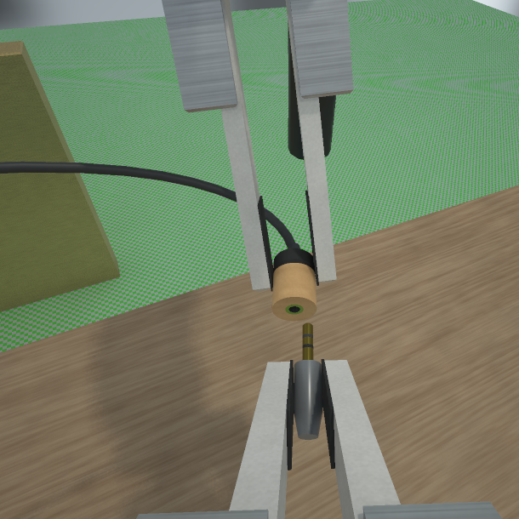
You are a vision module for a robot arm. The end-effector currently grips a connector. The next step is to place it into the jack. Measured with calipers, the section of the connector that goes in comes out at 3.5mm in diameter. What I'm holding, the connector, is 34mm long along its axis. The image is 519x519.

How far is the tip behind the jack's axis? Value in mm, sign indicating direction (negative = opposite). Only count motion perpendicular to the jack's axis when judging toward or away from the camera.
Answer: -5.4
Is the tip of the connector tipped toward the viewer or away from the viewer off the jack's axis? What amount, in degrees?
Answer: toward, 1°
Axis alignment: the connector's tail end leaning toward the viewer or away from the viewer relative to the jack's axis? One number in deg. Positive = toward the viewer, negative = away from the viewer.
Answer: -1
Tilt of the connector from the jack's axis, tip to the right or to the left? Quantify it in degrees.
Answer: right, 2°
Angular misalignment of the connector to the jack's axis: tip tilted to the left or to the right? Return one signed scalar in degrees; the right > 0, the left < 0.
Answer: 2
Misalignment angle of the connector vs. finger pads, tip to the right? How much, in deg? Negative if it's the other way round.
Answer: 2
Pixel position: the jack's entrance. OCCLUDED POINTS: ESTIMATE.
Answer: [294, 309]
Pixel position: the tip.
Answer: [307, 324]
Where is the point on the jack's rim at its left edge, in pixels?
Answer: [288, 309]
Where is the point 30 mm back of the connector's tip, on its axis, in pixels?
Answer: [308, 421]
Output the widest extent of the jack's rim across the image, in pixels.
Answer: 12 px
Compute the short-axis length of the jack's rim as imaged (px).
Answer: 6 px
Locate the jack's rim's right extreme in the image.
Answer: [300, 309]
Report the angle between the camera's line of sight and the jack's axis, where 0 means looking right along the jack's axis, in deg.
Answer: 58°
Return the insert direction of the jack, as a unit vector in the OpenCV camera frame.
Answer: [-0.03, -0.72, 0.69]
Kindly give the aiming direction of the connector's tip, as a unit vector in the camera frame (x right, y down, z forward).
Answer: [0.00, -0.73, 0.68]
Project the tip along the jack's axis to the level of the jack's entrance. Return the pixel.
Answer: [306, 300]
